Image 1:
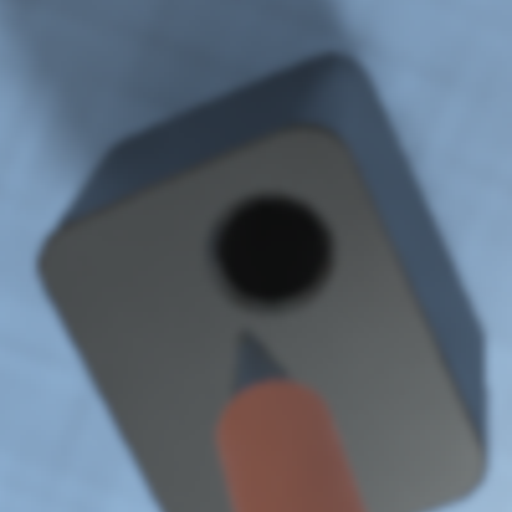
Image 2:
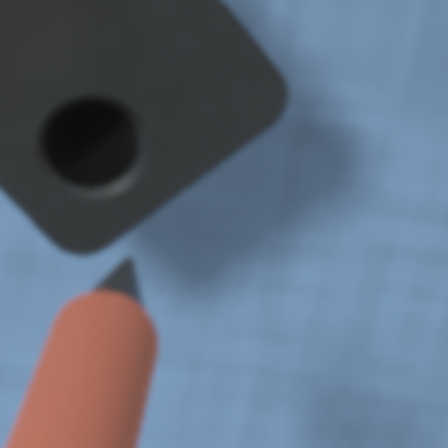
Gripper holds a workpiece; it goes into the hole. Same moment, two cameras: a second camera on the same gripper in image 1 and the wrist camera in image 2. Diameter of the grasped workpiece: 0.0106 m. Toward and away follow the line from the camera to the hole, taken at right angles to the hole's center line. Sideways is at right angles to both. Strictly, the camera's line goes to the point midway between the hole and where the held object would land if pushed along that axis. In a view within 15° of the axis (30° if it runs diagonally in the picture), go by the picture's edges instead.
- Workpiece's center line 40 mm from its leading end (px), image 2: (80, 423)
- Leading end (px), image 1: (244, 332)
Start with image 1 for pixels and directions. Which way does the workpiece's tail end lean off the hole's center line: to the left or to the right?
Right
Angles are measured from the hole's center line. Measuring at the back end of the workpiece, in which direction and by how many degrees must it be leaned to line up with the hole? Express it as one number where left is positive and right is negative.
+14°
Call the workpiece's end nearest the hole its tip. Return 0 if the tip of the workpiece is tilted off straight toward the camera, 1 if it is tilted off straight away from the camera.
0
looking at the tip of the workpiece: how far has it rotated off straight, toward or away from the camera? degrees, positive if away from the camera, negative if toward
-3°
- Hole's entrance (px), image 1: (270, 254)
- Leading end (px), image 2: (128, 260)
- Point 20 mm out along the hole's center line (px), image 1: (253, 303)
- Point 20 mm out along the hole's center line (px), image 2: (113, 205)
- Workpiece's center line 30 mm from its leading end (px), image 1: (287, 472)
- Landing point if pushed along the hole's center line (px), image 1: (273, 246)
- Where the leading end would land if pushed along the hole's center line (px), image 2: (92, 154)
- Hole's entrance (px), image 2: (92, 147)
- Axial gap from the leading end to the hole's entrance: 33.4 mm
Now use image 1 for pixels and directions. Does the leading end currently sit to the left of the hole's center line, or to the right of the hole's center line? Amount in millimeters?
0.0 mm
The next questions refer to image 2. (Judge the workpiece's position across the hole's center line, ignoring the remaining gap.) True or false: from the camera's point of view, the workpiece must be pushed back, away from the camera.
False
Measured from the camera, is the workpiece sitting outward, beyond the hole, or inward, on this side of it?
Outward
